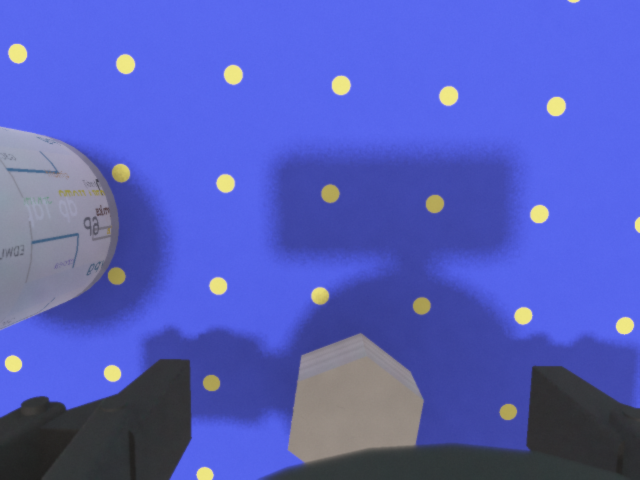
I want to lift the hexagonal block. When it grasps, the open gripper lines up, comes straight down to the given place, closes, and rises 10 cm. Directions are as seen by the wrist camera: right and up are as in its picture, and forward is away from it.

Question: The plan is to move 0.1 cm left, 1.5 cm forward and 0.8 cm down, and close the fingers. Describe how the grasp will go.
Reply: It's held firmly, and lifts cleanly.

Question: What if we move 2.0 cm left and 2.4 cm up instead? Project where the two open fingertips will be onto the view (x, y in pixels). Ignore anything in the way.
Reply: (113, 309) and (450, 315)

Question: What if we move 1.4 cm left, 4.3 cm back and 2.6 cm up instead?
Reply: (24, 340) and (569, 349)
